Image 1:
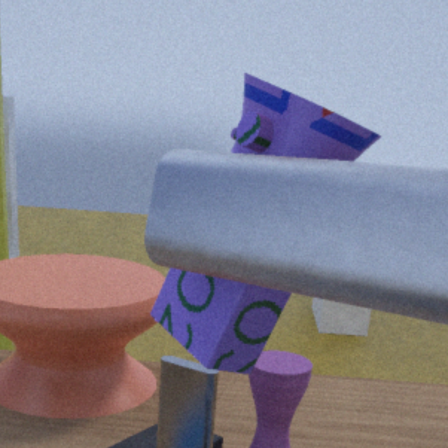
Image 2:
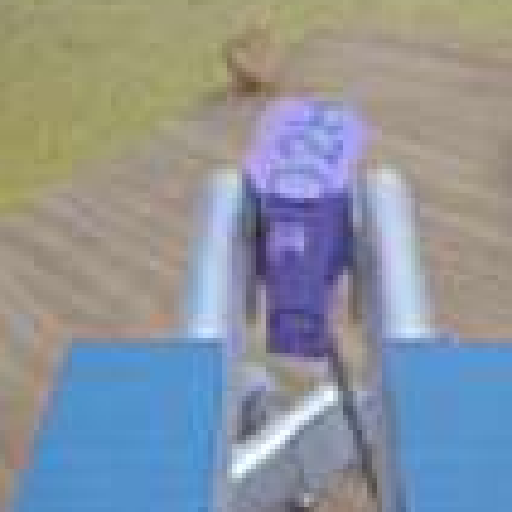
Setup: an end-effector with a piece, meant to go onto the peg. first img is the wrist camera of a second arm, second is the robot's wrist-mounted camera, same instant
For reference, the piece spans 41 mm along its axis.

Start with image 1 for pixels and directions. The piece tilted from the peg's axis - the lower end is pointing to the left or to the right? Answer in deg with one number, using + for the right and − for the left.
-20

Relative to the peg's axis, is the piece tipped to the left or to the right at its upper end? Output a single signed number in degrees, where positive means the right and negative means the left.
20

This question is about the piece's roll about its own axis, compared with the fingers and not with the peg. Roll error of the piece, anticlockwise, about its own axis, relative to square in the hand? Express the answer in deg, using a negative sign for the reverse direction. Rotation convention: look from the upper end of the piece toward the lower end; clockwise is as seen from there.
-11

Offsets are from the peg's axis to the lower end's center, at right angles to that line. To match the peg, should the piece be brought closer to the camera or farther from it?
Farther

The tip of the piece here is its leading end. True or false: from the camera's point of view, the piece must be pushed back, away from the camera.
True

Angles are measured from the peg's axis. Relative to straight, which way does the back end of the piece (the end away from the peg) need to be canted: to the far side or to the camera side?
Camera side

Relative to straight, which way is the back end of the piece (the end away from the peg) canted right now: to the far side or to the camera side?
Far side

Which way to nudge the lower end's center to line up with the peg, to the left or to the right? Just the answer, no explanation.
left

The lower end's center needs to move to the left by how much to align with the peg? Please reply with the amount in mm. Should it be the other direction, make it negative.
1.3

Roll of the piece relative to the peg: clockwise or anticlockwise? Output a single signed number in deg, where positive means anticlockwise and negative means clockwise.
-25
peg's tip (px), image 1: (189, 364)
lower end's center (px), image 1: (198, 344)
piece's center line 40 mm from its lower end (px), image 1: (308, 110)
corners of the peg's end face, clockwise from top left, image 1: (158, 359), (167, 354), (221, 369), (213, 374)
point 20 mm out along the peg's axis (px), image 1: (196, 251)
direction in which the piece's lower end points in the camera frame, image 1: [-0.40, 0.84, 0.37]
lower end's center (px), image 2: (304, 315)
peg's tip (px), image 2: (322, 323)
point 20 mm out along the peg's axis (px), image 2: (293, 234)
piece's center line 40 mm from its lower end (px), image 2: (304, 149)
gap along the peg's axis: 5.4 mm
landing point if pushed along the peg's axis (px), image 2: (312, 339)
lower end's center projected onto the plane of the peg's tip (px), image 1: (196, 373)
